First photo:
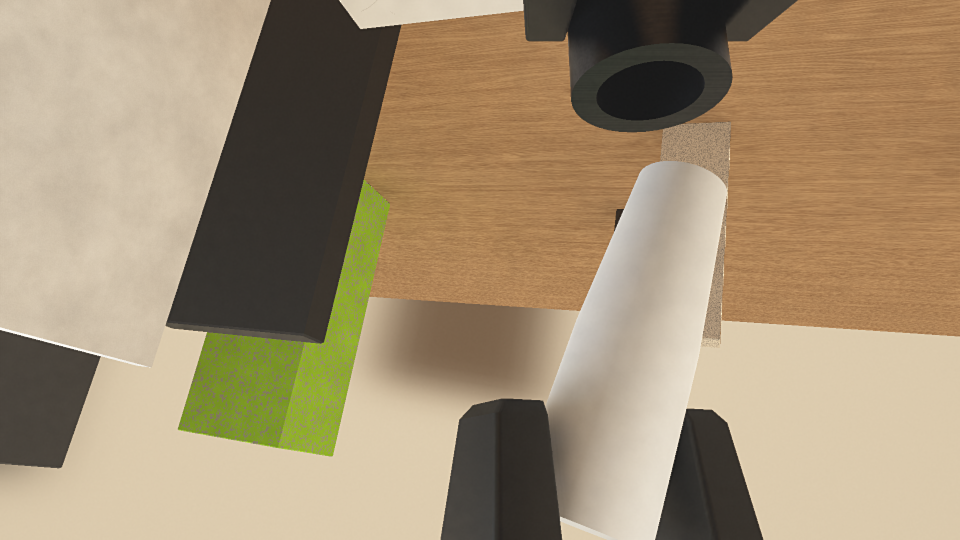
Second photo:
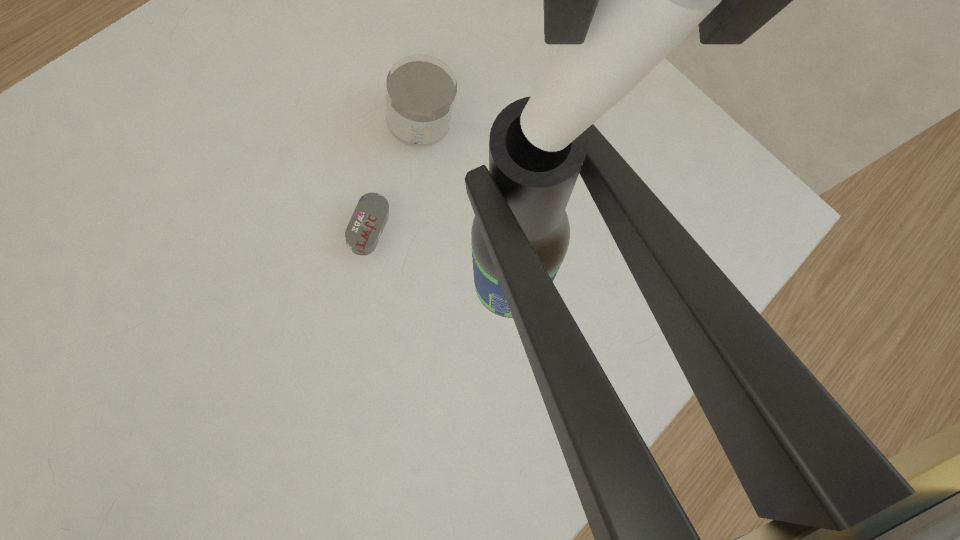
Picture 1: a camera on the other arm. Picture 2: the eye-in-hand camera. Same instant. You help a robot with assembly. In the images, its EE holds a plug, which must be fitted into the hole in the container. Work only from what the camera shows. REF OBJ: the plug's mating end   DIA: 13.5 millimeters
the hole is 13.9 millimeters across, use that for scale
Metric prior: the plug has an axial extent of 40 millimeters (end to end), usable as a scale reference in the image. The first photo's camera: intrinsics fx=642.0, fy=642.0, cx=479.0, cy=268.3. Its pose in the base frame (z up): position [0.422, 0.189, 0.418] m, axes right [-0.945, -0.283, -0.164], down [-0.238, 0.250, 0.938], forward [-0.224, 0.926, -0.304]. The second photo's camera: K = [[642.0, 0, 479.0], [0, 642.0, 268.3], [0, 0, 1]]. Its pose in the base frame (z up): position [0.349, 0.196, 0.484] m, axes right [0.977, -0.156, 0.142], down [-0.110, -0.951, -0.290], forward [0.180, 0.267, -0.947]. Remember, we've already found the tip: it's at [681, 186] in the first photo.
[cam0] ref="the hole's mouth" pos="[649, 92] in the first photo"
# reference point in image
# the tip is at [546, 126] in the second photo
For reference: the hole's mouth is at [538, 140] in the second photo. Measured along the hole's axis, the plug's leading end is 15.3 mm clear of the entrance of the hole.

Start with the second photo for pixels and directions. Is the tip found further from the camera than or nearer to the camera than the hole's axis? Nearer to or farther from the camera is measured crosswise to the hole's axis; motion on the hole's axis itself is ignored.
nearer
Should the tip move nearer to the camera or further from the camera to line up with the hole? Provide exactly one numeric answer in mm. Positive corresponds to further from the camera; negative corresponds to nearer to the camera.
4.0
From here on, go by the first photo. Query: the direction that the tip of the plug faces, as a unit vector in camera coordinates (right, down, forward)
[0.35, -0.88, 0.33]
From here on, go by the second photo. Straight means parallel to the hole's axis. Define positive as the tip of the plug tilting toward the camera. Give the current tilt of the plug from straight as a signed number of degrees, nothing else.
10.8
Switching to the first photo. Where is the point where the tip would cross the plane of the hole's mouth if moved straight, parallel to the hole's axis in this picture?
[670, 76]
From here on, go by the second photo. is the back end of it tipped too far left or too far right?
right
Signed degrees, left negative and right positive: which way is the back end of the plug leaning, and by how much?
+18.1°
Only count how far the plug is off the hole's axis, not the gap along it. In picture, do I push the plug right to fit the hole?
No
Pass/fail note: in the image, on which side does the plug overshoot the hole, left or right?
Right
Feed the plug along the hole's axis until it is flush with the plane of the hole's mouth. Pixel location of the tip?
[539, 159]
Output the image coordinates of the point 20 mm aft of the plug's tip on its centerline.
[600, 60]
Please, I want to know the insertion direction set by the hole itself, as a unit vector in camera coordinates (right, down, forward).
[0.01, 0.23, 0.97]
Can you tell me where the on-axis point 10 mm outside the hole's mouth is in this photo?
[542, 119]
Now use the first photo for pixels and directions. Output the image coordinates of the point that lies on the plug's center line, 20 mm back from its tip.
[635, 339]
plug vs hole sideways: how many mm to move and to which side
2.7 mm, left
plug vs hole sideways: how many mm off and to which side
2.7 mm, right
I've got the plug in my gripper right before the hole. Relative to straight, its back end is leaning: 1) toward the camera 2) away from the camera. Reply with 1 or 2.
1
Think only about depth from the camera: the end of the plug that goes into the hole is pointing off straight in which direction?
Away from the camera
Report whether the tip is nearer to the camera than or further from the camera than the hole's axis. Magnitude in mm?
nearer, 3.0 mm
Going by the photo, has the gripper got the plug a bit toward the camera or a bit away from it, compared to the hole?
A bit toward the camera, 3.0 mm.
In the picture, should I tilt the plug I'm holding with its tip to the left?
Yes
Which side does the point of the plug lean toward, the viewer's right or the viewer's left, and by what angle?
The viewer's right, 18.8°
